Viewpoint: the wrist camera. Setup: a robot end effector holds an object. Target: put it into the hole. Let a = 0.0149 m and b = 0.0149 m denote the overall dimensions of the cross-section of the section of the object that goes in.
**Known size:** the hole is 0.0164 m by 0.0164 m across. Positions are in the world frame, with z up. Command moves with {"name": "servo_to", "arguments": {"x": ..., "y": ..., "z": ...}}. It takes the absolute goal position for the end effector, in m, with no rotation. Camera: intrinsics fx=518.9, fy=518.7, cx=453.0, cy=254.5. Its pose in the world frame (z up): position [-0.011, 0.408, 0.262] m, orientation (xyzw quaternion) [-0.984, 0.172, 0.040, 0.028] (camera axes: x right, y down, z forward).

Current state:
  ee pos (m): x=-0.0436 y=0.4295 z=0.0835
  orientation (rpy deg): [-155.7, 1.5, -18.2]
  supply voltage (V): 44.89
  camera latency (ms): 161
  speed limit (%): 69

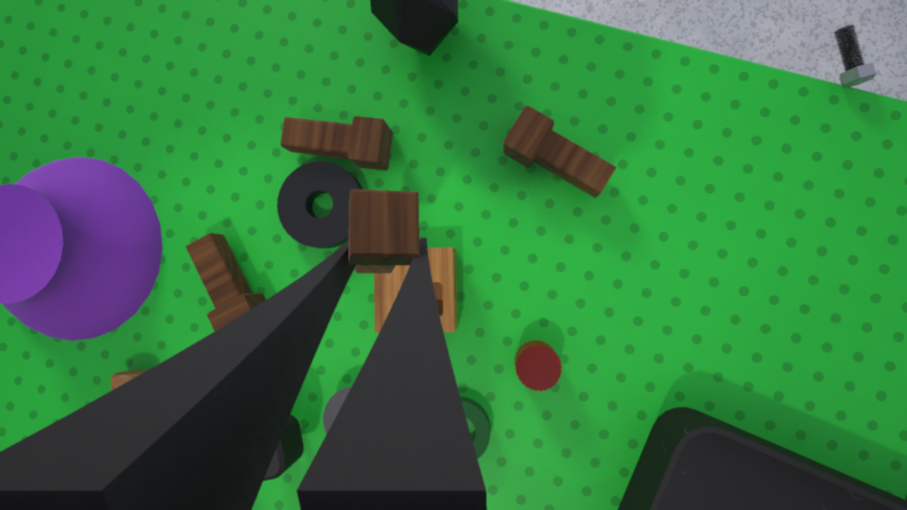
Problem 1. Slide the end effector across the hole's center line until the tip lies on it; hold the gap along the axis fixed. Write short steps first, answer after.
Now at x=-0.0436 y=0.4295 z=0.0835
Move by x=0.0075 y=-0.0234 z=0.0000
x: -0.0436 + 0.0075 = -0.0361
y: 0.4295 - 0.0234 = 0.4061
z: 0.0835 + 0.0000 = 0.0835
So: {"name": "servo_to", "arguments": {"x": -0.0361, "y": 0.4061, "z": 0.0835}}
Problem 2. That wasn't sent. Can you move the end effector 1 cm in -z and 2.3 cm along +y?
{"name": "servo_to", "arguments": {"x": -0.0436, "y": 0.4525, "z": 0.0735}}
